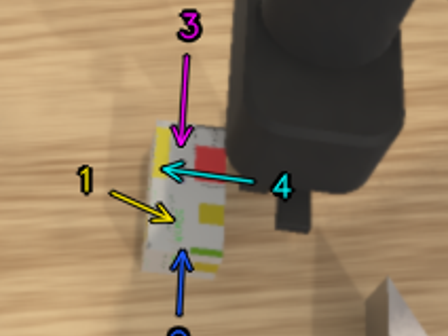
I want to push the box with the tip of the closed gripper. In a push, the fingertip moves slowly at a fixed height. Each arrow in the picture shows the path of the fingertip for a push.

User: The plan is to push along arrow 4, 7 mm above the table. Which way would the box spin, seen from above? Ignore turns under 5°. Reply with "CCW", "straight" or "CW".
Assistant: CCW
